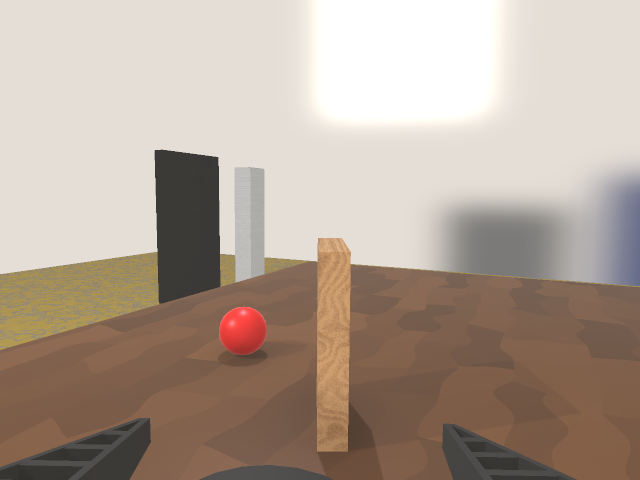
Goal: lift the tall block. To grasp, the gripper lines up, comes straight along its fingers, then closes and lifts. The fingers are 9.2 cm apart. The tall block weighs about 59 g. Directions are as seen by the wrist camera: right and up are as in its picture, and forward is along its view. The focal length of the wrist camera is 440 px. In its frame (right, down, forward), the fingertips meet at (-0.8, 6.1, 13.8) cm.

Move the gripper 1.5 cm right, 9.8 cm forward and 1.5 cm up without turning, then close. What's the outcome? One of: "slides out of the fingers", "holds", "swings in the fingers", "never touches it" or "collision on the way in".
holds
